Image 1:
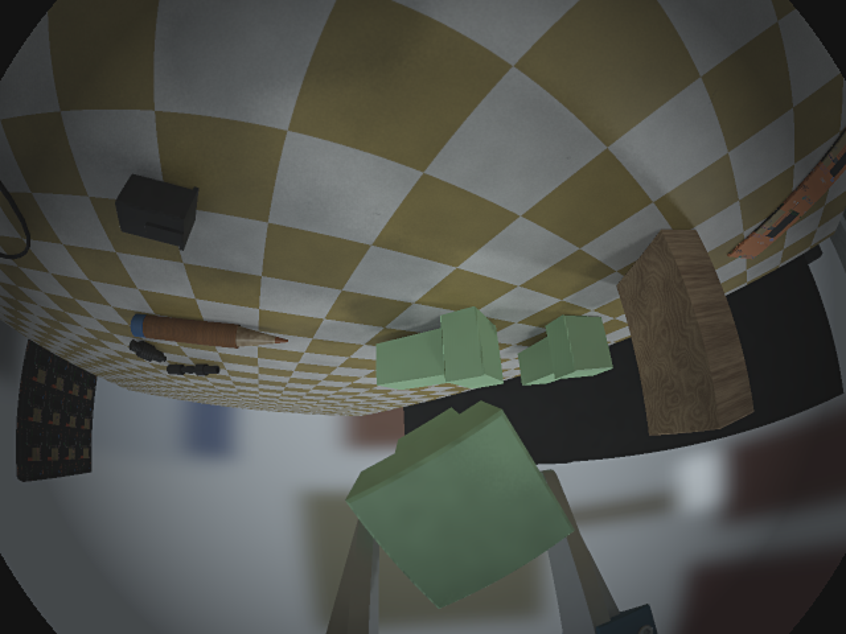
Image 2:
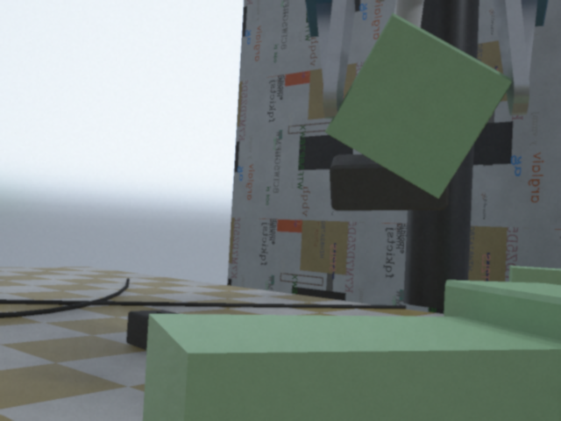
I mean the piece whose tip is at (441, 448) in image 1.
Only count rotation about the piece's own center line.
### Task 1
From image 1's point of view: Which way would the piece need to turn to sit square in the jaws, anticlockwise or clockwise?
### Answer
Clockwise
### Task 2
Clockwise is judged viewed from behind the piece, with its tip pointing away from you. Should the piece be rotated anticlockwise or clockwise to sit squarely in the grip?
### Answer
Clockwise
